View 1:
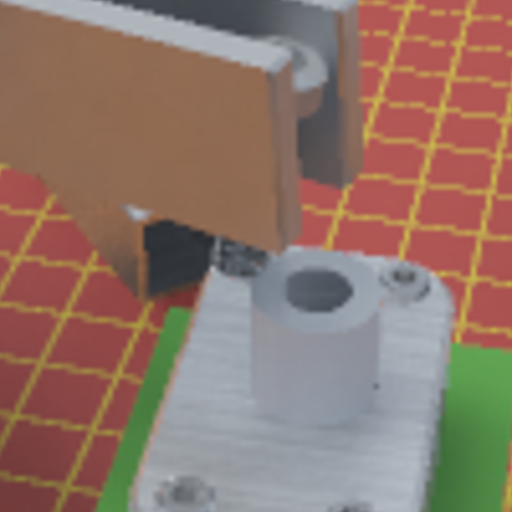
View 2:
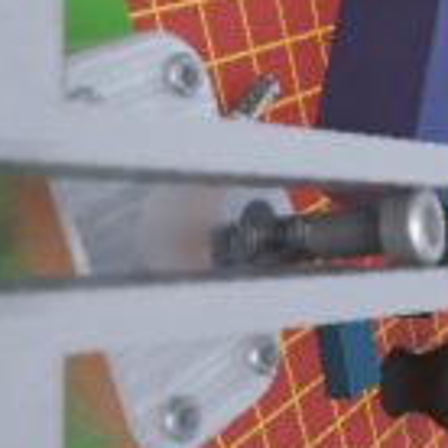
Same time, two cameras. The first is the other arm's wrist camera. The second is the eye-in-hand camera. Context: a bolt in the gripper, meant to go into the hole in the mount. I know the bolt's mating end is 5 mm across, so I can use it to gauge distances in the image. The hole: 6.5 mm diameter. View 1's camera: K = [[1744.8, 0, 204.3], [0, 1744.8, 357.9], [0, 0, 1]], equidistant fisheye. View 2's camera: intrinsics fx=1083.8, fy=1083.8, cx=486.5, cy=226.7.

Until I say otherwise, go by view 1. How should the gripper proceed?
Swing the bolt's tail end 10° left, pivoting on its tip. Shift the bolt 0.0073 m right and 0.0024 m closer to the camera. Then slide it straight in.
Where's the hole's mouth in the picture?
(317, 290)
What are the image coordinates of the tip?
(237, 263)
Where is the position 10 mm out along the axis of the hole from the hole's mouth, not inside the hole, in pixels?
(320, 201)
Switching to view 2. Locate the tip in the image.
(218, 247)
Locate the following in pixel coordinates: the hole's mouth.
(259, 229)
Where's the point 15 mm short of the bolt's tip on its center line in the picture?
(355, 232)
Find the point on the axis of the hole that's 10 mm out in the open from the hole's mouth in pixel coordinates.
(337, 227)
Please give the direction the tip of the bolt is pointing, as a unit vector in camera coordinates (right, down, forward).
[-0.94, 0.10, 0.31]
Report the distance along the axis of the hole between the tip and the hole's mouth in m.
0.0010 m
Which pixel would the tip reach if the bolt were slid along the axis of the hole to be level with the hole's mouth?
(210, 247)
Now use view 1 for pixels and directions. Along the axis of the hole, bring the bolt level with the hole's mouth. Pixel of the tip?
(237, 272)
